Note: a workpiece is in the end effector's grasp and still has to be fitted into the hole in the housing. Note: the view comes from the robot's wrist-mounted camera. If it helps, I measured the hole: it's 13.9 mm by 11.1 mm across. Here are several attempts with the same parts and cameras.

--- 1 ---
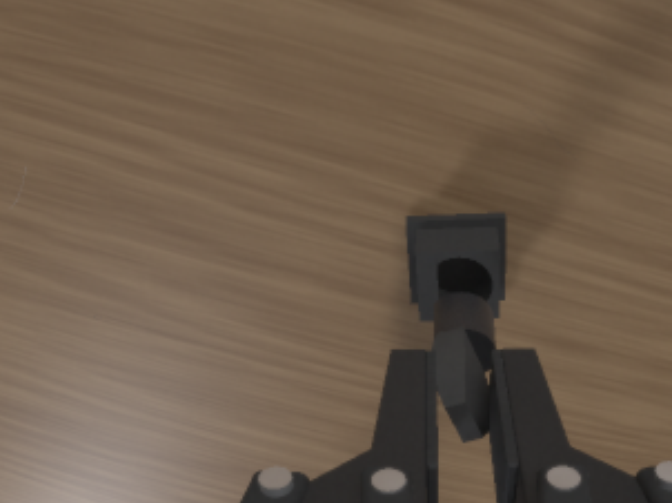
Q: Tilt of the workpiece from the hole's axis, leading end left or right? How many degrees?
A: 1° right

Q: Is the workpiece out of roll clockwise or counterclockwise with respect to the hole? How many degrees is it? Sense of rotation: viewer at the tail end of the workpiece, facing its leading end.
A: 18° counterclockwise

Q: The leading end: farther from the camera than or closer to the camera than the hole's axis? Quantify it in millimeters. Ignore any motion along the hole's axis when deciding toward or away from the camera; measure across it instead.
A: 2.4 mm farther

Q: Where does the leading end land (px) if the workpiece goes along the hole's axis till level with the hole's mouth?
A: [459, 296]

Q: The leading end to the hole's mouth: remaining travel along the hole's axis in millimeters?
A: 7.1 mm

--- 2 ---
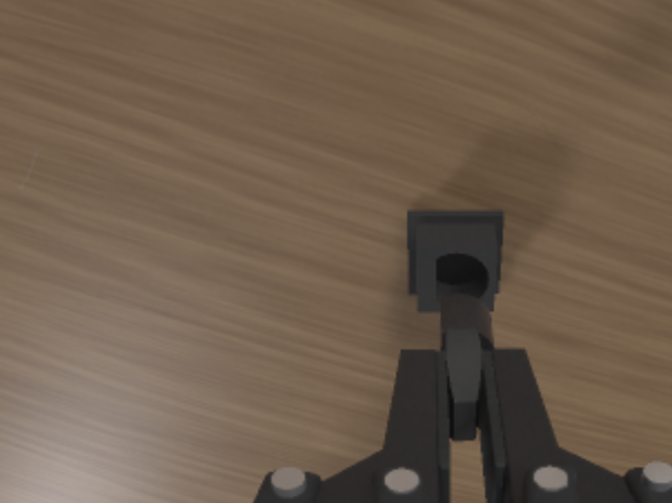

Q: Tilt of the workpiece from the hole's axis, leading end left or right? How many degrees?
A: 0°

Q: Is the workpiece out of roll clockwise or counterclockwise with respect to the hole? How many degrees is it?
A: 0°

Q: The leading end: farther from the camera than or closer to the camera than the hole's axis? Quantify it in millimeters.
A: 0.0 mm

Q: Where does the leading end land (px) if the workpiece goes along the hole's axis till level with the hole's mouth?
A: [456, 280]

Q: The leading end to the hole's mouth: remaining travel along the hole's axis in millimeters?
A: 13.2 mm

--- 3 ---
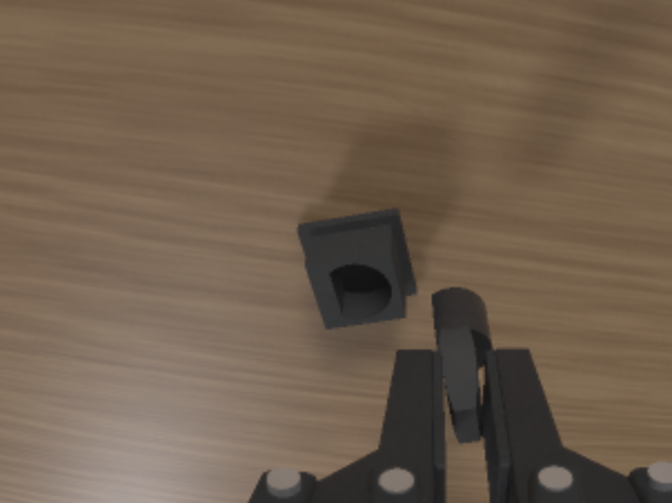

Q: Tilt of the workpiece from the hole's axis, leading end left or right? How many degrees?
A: 2° left

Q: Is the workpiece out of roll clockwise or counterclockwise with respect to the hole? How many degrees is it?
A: 2° clockwise

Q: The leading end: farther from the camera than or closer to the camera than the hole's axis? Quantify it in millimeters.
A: 2.4 mm farther

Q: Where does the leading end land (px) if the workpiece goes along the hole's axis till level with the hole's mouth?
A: [452, 300]

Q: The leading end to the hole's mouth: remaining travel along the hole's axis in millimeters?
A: 3.0 mm

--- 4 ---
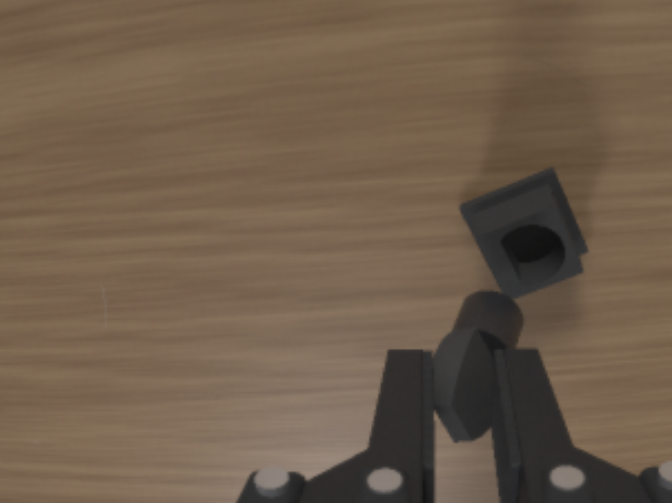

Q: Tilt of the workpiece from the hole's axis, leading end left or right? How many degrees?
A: 18° right

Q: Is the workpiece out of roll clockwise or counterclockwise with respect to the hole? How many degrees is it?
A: 1° clockwise

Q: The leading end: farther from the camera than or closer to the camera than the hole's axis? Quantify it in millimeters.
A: 7.9 mm farther

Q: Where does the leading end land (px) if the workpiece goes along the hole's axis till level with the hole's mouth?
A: [490, 294]

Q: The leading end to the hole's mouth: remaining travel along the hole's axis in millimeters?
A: 6.7 mm
